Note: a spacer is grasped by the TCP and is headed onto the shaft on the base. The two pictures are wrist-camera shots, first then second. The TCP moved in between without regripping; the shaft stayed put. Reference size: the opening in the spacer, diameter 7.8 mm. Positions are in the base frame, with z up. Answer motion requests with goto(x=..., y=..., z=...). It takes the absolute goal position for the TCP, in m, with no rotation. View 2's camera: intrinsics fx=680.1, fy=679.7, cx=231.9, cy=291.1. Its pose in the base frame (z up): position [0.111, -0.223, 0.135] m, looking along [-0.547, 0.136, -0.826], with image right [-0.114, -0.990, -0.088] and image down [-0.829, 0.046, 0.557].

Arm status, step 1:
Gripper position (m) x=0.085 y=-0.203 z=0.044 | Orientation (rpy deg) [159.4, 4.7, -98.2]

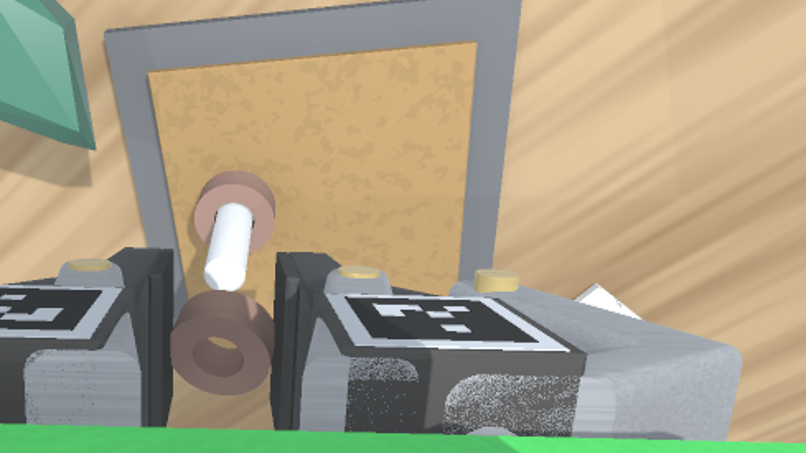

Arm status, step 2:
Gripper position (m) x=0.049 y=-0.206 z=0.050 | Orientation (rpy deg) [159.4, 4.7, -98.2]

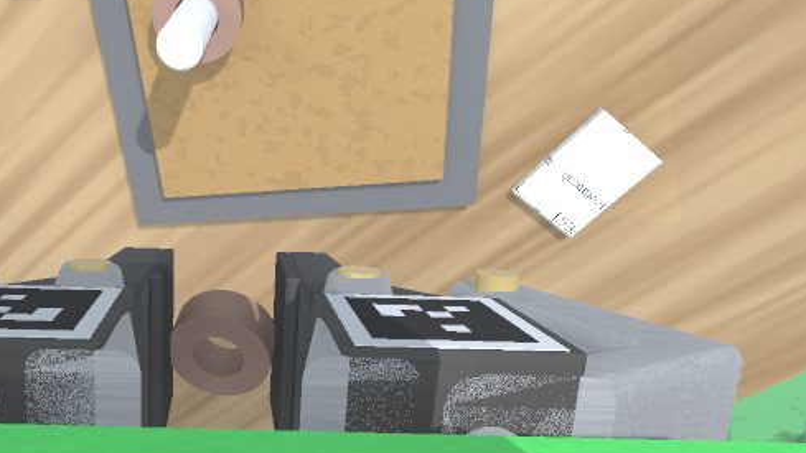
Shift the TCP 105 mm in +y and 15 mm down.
goto(x=0.049, y=-0.101, z=0.035)
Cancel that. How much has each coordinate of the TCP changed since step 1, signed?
x=-0.036 y=-0.003 z=0.006
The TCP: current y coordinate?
-0.206 m
